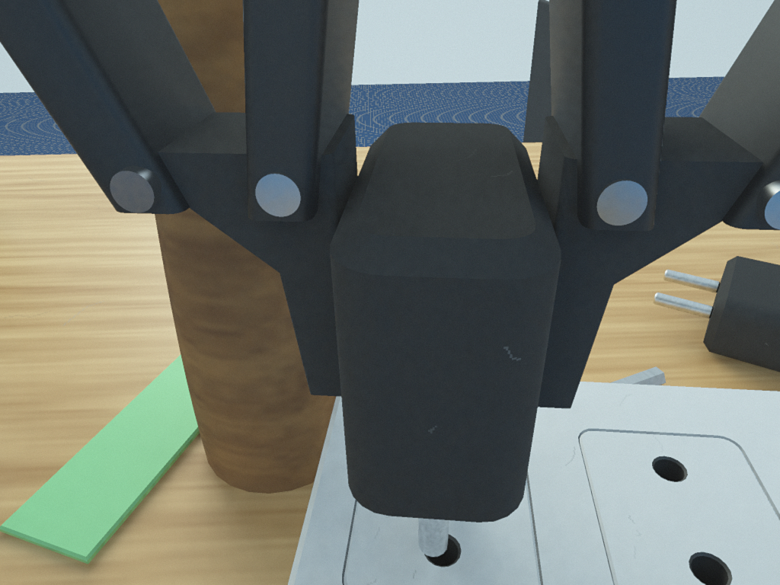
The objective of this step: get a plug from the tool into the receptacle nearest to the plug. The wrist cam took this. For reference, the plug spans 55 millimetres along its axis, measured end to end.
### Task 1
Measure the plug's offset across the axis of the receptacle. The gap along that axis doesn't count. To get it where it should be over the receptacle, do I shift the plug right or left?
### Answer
right

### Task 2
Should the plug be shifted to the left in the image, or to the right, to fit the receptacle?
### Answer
It should be shifted to the right.

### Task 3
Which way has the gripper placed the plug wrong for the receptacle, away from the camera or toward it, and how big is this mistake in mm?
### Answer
Toward the camera, 2 mm.
